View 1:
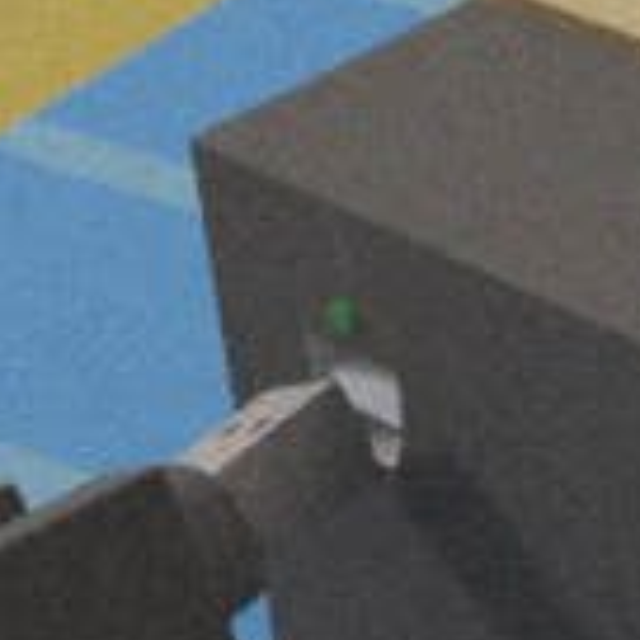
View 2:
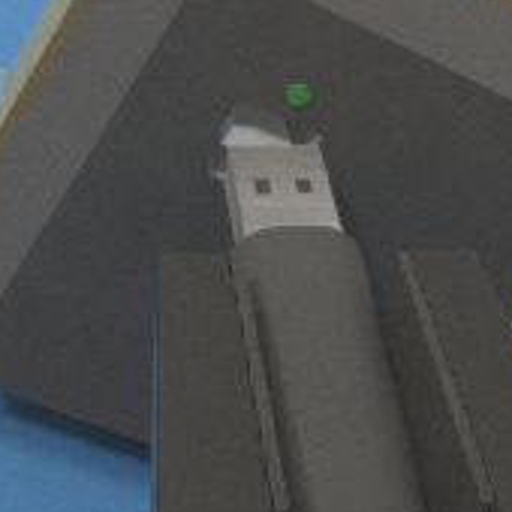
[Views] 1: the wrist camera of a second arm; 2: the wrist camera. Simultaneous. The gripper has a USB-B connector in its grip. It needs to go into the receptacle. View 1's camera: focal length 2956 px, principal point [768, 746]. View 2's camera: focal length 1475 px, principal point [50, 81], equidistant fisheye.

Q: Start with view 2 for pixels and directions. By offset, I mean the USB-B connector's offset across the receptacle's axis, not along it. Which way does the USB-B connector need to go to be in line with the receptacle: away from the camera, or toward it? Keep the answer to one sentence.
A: It needs to go toward the camera.

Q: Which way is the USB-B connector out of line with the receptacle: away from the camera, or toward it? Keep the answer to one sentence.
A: It is out of line away from the camera.

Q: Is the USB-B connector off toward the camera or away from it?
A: away

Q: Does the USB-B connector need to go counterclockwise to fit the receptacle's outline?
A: No

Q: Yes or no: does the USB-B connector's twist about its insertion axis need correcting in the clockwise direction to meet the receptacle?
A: Yes

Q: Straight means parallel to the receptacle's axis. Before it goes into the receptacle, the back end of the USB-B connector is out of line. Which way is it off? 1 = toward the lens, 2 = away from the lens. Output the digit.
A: 2

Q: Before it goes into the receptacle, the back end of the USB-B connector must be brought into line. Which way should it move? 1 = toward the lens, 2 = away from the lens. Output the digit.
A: 1
